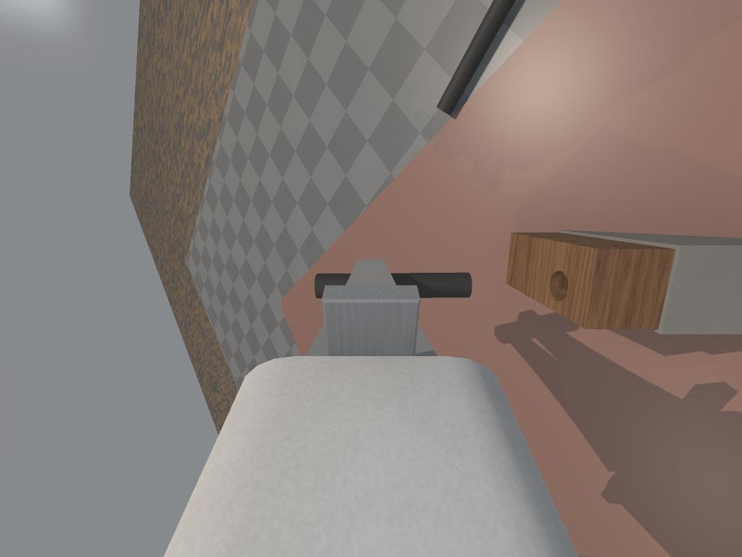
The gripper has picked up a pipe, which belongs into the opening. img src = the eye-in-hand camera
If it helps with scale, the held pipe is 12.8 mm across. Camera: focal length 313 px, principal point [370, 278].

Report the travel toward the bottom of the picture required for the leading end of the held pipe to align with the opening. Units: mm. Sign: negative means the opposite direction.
0.5

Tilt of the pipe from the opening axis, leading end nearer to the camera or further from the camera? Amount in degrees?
nearer, 1.4°

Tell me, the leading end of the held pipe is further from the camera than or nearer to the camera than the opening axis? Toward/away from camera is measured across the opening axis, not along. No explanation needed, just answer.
further

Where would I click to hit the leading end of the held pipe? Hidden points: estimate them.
[468, 285]

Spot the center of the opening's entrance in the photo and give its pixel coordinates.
[558, 286]

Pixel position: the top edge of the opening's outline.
[558, 270]

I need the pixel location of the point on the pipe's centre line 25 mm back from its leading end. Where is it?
[419, 285]

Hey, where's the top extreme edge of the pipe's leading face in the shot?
[468, 272]

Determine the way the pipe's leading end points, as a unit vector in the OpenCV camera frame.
[1.00, -0.01, -0.02]

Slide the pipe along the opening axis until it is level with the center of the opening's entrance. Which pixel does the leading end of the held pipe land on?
[553, 285]

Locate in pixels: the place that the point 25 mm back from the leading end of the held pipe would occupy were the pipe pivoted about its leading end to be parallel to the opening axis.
[419, 285]
